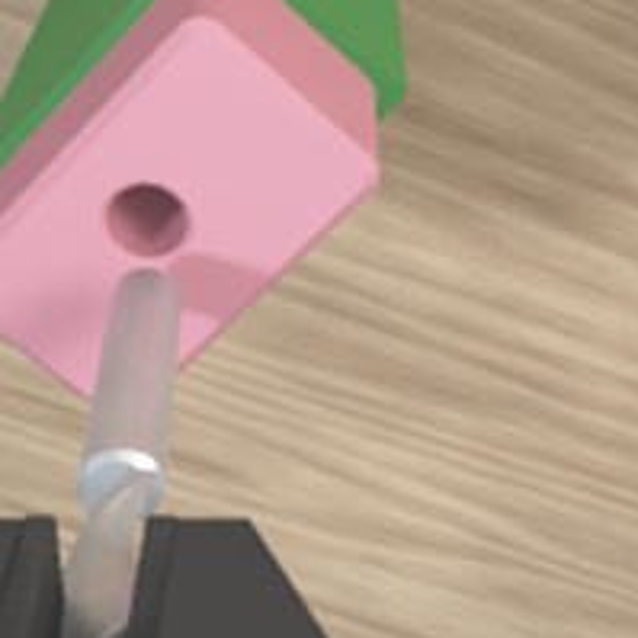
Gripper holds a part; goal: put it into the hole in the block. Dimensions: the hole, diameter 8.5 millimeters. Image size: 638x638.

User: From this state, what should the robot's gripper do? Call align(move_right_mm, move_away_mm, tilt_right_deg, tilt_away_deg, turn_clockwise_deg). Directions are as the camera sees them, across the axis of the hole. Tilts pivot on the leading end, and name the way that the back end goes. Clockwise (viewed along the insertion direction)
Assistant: align(-1.7, -4.8, -2, 2, 0)
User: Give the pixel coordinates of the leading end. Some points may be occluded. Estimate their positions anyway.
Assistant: [147, 295]
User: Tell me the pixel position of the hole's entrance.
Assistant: [146, 224]
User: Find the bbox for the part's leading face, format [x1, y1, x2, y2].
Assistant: [119, 270, 176, 320]
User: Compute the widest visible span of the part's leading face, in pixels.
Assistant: 57 px
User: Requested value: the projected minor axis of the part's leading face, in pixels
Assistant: 50 px
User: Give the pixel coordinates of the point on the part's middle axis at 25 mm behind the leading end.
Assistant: [129, 428]
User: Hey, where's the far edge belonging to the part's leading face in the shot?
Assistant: [142, 320]
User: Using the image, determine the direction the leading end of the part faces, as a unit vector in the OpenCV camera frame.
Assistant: [-0.04, -0.49, 0.87]
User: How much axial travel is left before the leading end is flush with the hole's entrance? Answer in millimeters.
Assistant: 6.0 mm
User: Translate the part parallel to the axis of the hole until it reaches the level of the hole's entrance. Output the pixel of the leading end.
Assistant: [153, 268]
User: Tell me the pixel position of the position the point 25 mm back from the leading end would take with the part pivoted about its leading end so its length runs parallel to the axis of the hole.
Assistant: [118, 434]
